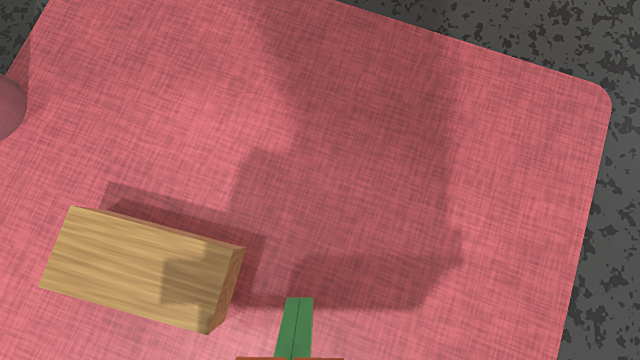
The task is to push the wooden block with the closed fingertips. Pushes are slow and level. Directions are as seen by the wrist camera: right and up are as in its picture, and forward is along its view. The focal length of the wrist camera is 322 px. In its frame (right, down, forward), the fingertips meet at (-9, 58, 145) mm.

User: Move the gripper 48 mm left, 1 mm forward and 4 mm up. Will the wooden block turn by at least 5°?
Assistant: Yes.

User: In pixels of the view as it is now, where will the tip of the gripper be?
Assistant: (194, 299)

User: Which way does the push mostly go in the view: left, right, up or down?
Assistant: left

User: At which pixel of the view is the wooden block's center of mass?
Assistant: (150, 265)

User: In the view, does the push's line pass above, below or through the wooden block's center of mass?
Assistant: Below it
